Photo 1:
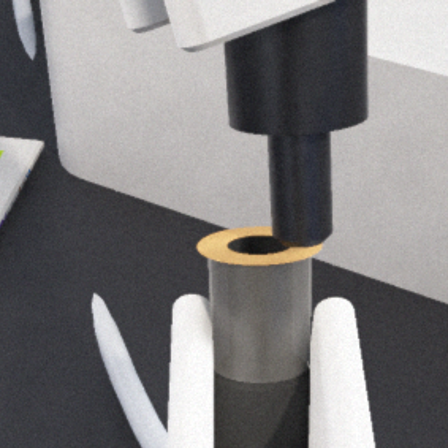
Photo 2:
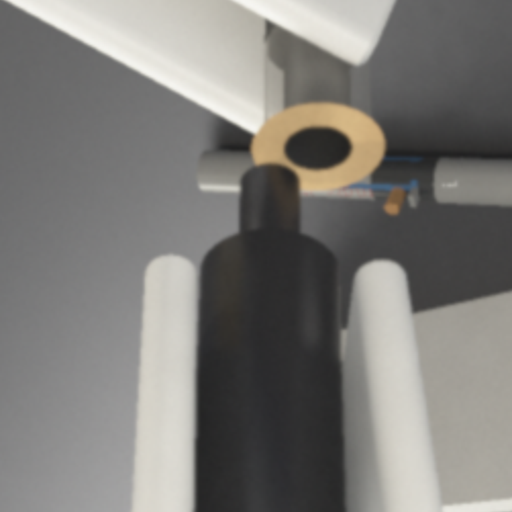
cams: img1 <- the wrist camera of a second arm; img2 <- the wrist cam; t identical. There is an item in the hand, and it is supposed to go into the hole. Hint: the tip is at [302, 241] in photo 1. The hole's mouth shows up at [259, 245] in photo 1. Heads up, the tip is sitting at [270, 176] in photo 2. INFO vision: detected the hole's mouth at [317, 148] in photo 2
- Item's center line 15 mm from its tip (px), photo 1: [296, 71]
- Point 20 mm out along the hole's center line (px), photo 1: [256, 21]
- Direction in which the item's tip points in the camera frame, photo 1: [0.07, 0.90, 0.43]
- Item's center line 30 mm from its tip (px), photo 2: [267, 466]
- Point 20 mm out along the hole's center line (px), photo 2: [320, 337]
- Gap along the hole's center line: 0.0012 m
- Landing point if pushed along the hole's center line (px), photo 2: [270, 166]
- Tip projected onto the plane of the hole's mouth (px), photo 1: [302, 254]
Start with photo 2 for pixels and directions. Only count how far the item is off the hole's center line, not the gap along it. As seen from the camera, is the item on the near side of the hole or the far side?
far
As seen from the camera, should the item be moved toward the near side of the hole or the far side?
near
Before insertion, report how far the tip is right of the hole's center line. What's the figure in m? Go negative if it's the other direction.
-0.0043
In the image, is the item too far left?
Yes
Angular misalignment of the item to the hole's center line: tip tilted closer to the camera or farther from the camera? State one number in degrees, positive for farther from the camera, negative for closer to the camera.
2.5
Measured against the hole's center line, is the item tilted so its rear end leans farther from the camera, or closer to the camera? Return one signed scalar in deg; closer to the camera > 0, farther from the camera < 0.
2.5
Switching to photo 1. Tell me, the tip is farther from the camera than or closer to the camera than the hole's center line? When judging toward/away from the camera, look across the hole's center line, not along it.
Closer
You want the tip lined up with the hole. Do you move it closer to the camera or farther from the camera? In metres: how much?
Farther, 0.0028 m
